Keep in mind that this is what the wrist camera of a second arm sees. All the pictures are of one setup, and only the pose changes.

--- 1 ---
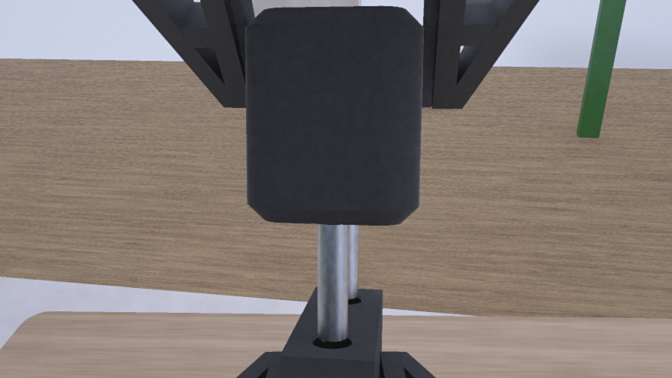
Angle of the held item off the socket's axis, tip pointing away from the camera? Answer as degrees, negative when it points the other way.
0.0
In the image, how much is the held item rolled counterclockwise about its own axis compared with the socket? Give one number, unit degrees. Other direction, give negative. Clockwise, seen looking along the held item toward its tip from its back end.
0.0
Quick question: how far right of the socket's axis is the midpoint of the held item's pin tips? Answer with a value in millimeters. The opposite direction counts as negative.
0.0
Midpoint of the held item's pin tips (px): (339, 316)
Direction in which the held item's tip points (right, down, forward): [-0.01, 0.99, 0.12]

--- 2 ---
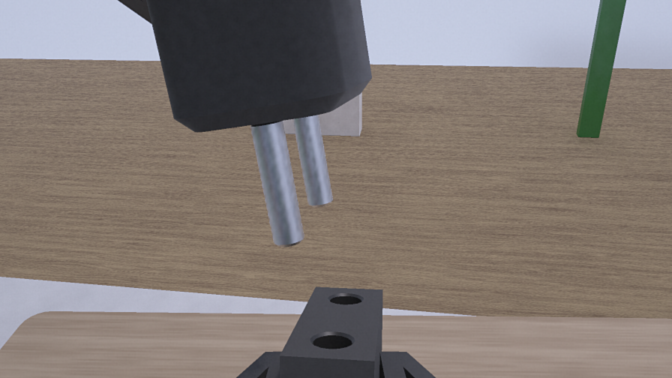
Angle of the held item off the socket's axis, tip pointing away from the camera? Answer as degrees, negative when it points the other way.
6.1
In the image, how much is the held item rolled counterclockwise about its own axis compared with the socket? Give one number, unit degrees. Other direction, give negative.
-5.9
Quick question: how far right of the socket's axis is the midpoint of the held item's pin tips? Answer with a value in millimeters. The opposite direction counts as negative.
-5.3
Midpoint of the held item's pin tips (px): (307, 221)
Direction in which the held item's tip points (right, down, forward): [0.16, 0.96, 0.23]

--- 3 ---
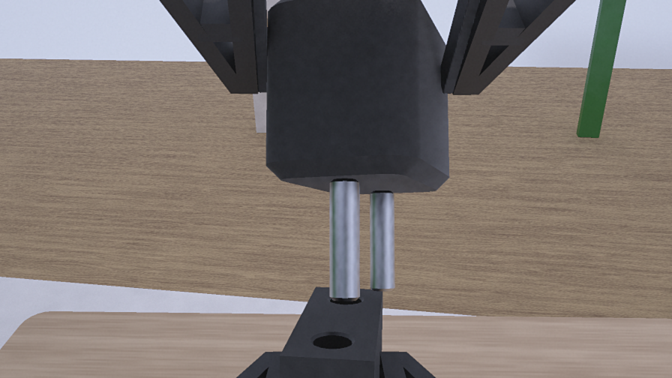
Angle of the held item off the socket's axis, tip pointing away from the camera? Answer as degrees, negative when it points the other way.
-12.8
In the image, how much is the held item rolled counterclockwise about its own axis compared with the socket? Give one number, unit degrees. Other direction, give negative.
-14.8
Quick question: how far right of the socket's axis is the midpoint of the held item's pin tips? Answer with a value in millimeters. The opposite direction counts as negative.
4.1
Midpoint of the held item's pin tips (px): (365, 294)
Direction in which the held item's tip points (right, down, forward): [0.00, 0.99, -0.10]

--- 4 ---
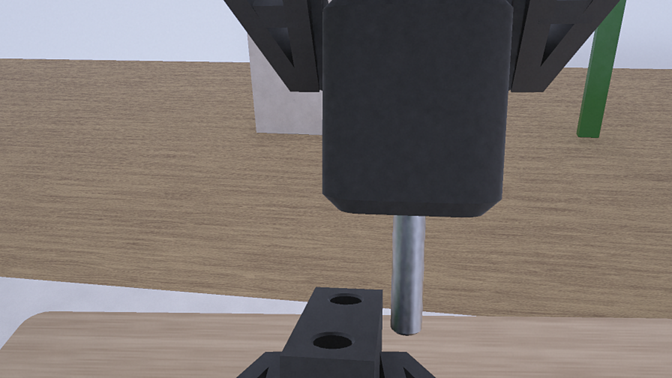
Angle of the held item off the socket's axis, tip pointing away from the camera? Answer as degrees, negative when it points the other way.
3.0
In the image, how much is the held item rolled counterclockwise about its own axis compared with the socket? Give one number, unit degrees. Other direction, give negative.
-0.5
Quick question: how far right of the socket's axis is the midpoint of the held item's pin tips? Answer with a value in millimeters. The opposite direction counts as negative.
10.5
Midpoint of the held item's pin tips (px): (406, 305)
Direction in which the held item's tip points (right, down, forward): [-0.01, 0.98, 0.17]

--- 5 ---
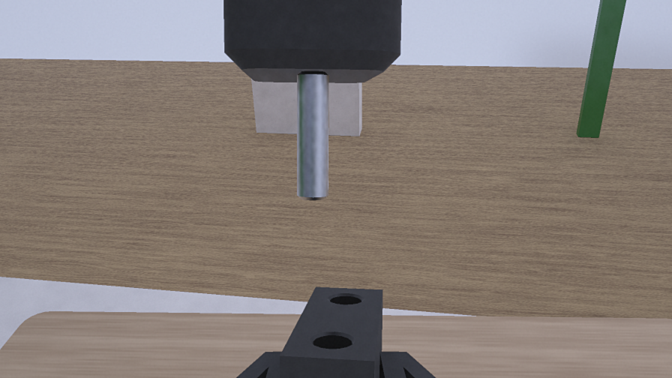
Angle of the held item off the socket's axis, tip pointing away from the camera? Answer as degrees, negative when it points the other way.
0.0
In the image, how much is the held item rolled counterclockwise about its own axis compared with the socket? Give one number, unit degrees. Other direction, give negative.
10.6
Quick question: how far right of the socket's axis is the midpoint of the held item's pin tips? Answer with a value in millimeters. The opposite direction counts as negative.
-4.7
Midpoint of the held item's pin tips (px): (311, 190)
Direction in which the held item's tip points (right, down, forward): [-0.01, 0.99, 0.12]

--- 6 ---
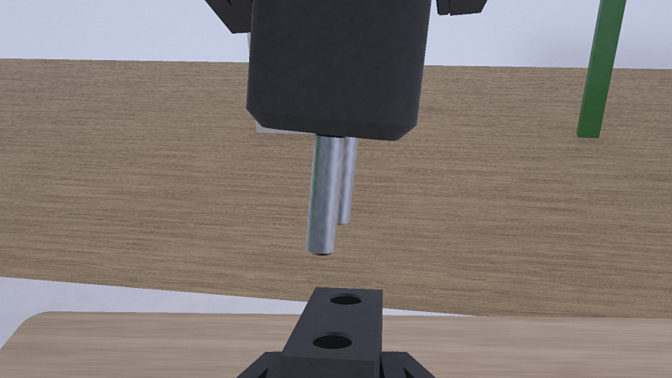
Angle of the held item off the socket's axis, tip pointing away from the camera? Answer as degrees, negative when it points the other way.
3.4
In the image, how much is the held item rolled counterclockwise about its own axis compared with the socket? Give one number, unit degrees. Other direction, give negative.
-1.3
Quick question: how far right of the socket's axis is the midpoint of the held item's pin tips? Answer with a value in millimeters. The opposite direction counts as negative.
-1.7
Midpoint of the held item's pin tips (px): (329, 236)
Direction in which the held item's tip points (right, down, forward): [-0.09, 0.98, 0.18]
